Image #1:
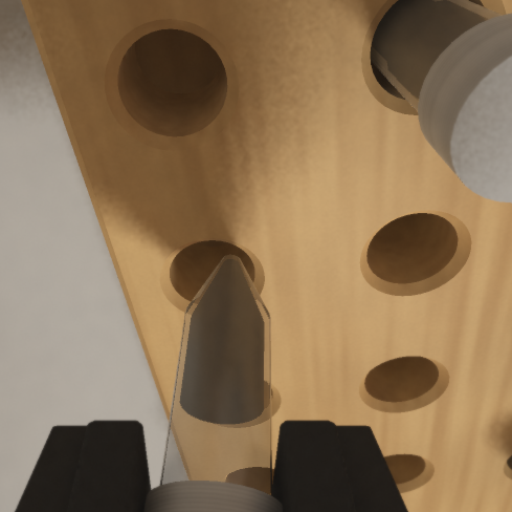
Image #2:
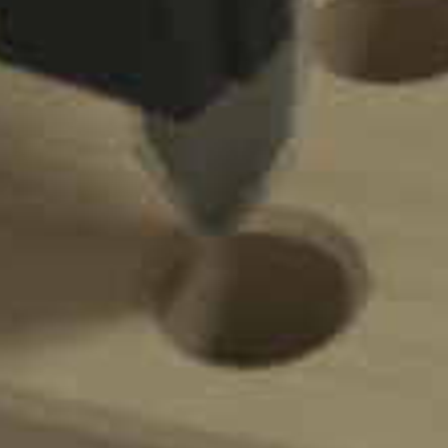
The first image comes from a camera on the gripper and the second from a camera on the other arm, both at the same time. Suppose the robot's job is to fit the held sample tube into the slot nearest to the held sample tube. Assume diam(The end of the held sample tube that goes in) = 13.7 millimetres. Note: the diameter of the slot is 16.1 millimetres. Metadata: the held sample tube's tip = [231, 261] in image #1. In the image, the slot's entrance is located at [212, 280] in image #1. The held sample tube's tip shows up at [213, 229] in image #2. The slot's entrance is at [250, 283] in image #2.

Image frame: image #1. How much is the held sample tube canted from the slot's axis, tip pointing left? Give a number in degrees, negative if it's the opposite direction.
-5

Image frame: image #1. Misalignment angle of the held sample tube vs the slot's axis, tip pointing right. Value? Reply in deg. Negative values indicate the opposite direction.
5

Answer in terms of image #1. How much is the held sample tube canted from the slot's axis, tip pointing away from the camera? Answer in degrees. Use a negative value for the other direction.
-9

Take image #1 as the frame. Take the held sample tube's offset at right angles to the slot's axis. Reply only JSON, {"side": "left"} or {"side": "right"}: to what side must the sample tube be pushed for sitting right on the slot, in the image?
{"side": "left"}

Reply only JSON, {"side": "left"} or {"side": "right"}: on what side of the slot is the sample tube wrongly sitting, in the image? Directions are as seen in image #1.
{"side": "right"}

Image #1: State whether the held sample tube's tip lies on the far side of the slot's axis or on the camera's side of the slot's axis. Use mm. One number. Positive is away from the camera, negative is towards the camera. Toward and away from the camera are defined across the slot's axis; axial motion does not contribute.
-5.3

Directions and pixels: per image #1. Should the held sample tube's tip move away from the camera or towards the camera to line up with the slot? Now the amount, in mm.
Away, 5.3 mm

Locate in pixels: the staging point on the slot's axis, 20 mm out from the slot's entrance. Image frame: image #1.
[212, 369]

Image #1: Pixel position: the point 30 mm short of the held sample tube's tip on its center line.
[219, 430]

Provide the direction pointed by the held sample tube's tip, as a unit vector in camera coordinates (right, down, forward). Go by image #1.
[0.08, -0.67, 0.73]

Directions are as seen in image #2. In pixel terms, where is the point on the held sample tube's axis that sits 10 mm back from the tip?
[216, 147]

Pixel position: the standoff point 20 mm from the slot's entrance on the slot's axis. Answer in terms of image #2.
[233, 86]

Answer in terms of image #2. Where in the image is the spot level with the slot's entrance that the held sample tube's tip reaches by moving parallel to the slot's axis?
[214, 238]

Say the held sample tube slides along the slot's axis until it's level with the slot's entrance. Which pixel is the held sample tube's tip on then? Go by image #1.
[231, 257]

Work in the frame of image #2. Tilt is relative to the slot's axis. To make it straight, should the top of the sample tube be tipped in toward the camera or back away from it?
It should be tipped 9 degrees back away from the camera.

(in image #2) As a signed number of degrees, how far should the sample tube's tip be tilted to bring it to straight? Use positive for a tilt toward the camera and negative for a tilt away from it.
+9°

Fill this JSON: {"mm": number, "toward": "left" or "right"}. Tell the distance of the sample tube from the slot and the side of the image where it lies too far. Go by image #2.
{"mm": 2.6, "toward": "left"}
